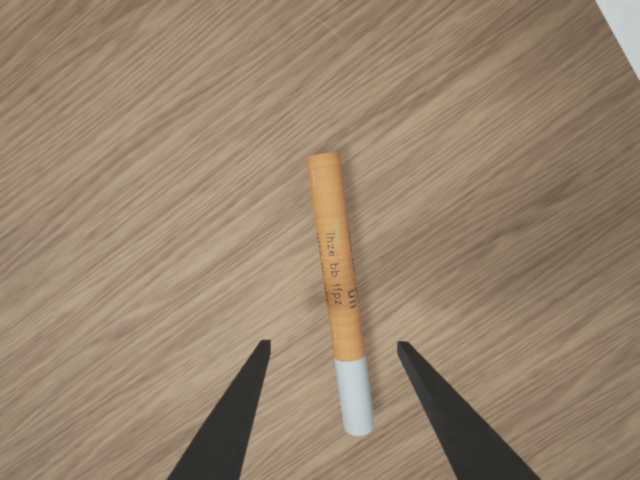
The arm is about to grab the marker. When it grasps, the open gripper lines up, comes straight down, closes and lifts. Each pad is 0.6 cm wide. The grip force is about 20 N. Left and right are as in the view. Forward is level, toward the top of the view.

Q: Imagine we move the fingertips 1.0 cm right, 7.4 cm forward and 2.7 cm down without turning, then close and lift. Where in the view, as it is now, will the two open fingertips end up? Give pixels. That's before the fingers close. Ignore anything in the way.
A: [295, 172] and [408, 174]

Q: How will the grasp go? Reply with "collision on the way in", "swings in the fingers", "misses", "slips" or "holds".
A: holds

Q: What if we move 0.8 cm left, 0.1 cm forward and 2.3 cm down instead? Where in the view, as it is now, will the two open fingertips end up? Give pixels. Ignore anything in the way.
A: [261, 321] and [370, 323]

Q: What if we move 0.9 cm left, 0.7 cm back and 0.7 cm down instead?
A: [254, 353] and [374, 354]

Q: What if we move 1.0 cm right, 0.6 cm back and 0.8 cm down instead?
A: [295, 349] and [413, 350]
